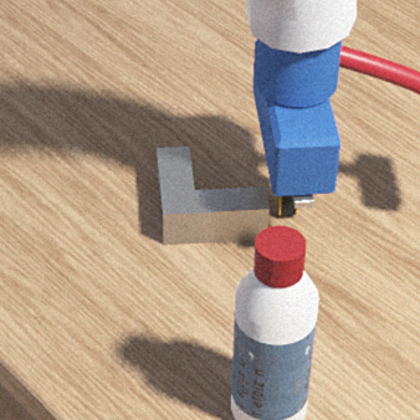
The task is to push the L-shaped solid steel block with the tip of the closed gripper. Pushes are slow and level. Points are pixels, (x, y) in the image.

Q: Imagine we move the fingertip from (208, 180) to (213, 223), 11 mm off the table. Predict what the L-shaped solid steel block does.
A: It slides, and turns clockwise by about 10° (seen from above).
